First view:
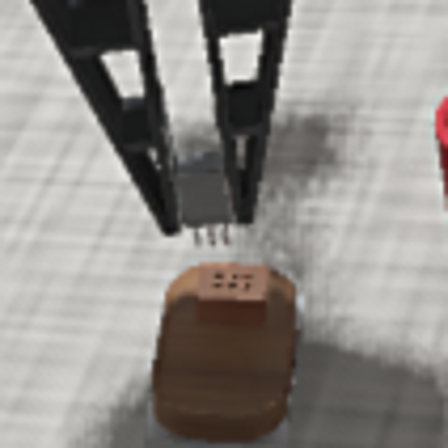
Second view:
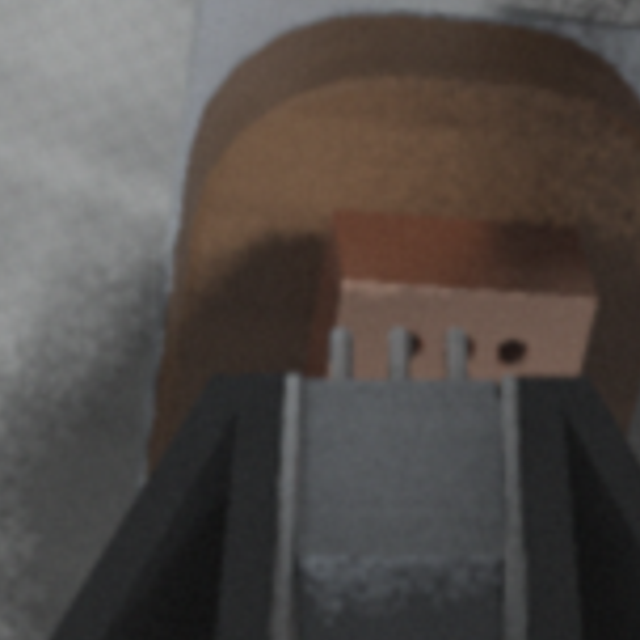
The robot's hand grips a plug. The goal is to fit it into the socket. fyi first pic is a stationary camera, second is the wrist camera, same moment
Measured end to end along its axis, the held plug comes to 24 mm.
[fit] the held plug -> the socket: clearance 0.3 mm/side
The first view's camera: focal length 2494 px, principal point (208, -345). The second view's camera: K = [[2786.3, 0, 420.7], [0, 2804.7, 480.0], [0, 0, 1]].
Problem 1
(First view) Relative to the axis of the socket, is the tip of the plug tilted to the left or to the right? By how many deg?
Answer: Right, 6 degrees

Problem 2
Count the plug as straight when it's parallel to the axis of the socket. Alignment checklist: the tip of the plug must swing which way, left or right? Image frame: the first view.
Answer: left

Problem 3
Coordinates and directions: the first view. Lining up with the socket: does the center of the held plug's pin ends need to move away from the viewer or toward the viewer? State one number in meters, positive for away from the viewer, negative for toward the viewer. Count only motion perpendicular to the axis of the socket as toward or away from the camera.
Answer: -0.0065

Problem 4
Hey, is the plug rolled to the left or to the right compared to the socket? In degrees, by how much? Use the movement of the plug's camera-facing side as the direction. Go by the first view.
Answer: Right, 9 degrees

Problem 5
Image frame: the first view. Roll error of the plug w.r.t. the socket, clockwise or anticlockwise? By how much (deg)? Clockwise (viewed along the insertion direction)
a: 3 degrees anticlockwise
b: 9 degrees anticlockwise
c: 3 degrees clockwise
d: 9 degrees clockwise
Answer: b

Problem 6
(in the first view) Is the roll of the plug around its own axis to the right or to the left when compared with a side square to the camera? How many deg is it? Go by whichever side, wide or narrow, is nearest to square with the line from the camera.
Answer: Hard to tell from this view: probably between 36 degrees left and 7 degrees right. I'd look again from closer, or from another side.

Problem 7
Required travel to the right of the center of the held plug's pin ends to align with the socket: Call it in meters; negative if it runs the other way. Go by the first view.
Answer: 0.0047

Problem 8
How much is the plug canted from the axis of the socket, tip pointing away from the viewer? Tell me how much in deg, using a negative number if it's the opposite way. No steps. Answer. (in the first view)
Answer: -1
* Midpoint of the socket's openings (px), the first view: (232, 280)
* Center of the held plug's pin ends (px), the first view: (212, 240)
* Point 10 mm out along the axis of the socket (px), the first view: (231, 248)
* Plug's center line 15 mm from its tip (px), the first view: (204, 191)
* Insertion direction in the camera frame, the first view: [0.02, 0.90, 0.44]
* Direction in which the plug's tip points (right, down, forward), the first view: [0.13, 0.89, 0.43]
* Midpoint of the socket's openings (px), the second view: (454, 372)
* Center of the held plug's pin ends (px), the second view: (398, 359)
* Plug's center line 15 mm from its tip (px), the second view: (399, 512)
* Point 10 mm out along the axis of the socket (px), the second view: (474, 467)
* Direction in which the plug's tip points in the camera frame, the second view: [-0.01, -0.62, 0.78]
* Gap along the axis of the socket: 0.0072 m
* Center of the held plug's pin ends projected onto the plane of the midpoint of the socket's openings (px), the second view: (386, 292)
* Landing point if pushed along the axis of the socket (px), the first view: (212, 263)
